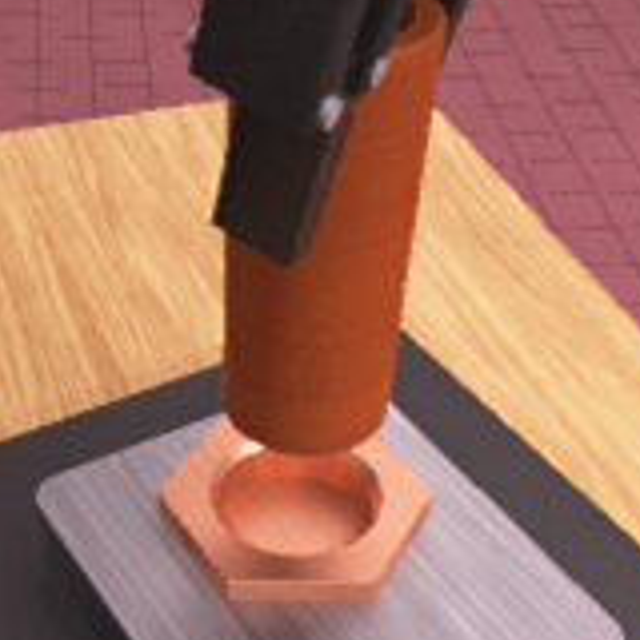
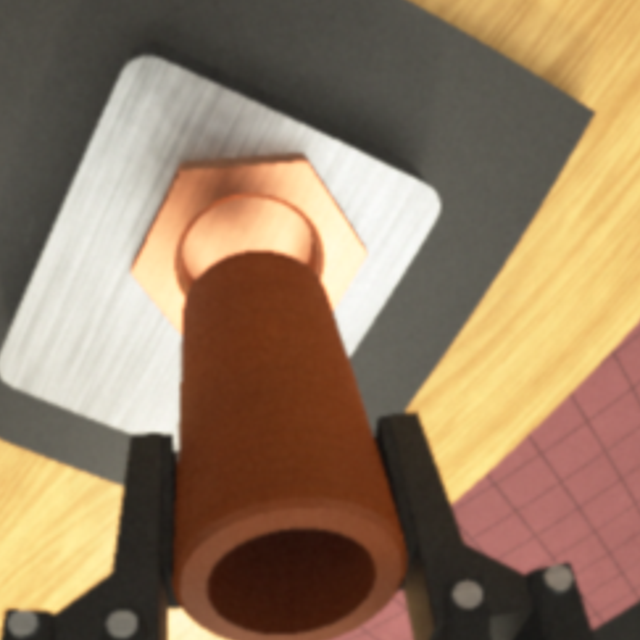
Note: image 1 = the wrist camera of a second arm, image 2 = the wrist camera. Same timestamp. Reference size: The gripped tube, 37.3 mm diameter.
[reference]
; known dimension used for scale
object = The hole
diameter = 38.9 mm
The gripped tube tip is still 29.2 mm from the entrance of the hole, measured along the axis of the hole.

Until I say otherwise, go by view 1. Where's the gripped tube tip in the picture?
(304, 400)
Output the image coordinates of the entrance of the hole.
(296, 491)
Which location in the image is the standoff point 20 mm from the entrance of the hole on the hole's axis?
(301, 430)
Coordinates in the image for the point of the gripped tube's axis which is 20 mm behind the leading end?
(310, 327)
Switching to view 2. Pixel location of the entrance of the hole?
(250, 264)
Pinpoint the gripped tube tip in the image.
(256, 317)
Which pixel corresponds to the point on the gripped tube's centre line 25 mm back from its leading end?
(264, 373)
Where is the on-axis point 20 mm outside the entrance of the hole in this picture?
(255, 298)
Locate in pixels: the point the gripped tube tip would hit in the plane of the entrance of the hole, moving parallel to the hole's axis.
(249, 265)
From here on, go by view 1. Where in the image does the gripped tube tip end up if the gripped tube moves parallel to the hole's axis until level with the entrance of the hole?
(296, 493)
